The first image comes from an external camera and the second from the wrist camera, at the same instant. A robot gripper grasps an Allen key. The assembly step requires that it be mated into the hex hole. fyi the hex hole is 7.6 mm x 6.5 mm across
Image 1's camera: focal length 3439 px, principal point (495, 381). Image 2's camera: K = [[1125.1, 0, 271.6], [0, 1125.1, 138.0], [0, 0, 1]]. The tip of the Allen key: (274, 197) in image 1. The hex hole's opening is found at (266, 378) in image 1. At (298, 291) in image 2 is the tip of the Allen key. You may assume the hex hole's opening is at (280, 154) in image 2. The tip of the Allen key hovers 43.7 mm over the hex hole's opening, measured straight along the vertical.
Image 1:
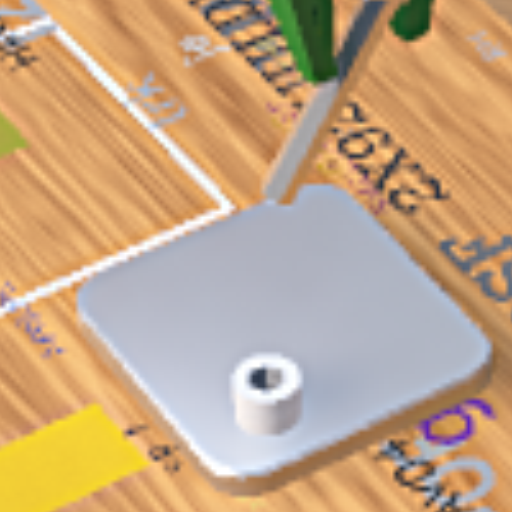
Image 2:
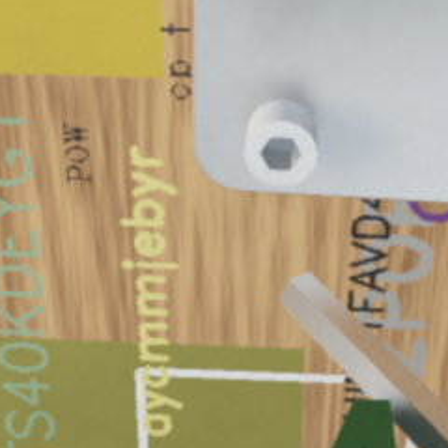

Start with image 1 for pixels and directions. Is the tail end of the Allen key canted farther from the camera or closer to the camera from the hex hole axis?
farther
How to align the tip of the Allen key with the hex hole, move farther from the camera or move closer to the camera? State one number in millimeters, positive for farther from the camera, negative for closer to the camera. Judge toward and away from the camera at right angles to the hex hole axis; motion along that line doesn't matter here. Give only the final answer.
-2
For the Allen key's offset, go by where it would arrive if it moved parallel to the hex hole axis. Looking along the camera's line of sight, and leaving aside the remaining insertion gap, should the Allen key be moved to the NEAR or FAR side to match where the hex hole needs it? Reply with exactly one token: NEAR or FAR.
NEAR
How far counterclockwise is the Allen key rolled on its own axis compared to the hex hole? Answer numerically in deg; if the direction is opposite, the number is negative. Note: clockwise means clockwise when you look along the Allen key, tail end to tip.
+4
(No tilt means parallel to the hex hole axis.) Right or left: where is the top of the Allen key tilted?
right
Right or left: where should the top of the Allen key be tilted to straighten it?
left
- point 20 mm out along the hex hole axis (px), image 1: (261, 302)
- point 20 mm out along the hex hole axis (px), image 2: (275, 209)
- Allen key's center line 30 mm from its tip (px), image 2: (424, 419)
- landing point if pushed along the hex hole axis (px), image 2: (304, 154)
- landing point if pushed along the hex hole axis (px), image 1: (284, 369)
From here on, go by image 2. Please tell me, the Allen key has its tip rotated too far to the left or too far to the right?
Too far to the left.
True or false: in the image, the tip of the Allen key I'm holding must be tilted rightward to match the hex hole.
True
